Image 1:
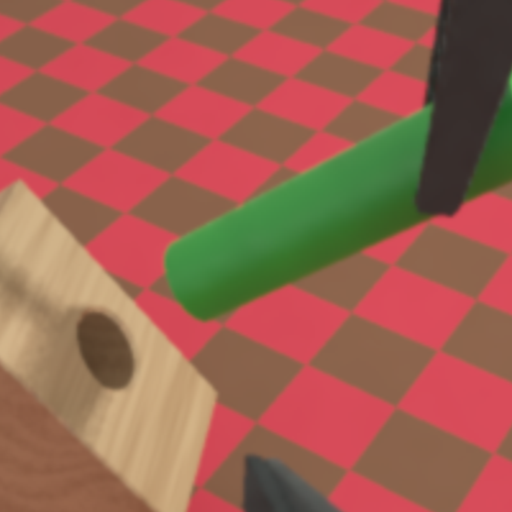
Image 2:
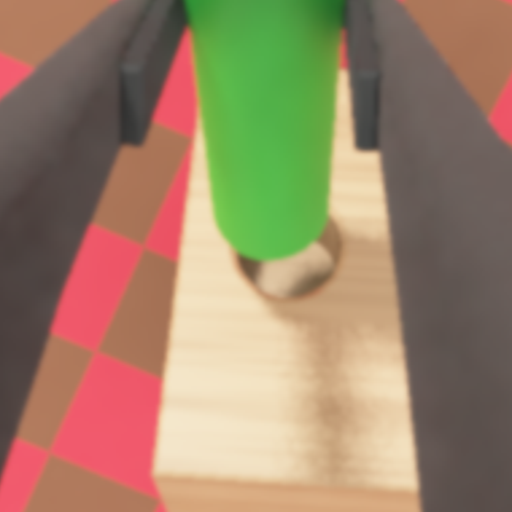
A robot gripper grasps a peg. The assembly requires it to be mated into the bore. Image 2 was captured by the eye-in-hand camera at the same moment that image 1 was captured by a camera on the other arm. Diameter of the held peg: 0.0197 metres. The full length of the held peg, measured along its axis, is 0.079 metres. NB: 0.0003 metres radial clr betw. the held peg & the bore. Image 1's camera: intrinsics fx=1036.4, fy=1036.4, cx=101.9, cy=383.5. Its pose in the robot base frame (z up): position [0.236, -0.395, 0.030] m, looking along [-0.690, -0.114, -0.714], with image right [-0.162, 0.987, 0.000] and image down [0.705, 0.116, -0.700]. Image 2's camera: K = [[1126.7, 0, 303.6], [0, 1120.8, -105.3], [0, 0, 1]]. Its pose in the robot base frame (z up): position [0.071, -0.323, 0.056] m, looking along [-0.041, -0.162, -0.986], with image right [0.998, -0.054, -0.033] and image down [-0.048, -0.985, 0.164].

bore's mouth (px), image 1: (109, 348)
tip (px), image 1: (192, 281)
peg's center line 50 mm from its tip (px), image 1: (391, 182)
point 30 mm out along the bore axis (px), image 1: (207, 302)
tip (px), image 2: (270, 203)
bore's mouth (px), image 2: (288, 242)
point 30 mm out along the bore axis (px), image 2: (288, 173)
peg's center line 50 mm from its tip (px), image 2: (266, 46)
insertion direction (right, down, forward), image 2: [-0.01, 0.63, 0.78]
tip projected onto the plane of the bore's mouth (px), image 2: (272, 267)
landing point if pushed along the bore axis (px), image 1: (99, 327)
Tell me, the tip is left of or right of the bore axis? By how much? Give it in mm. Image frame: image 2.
left, 3.0 mm
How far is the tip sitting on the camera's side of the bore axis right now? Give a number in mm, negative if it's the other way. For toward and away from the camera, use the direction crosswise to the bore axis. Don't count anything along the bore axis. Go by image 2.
4.9
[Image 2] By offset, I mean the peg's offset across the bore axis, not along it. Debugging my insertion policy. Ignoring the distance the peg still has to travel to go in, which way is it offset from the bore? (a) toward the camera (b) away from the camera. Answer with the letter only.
a
